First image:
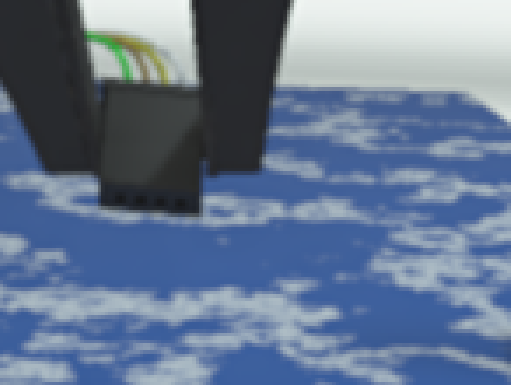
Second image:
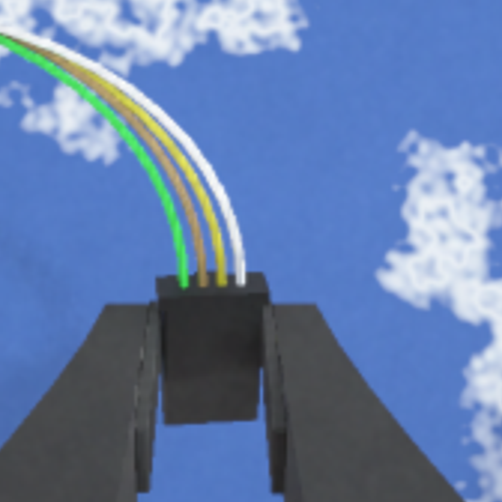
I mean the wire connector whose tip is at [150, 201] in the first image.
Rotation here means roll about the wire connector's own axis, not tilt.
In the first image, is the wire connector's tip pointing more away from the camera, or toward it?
Toward
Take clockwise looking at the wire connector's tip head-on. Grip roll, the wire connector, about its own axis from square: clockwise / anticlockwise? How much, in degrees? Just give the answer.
7° clockwise
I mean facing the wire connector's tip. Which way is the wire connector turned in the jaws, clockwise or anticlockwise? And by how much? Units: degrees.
7° clockwise
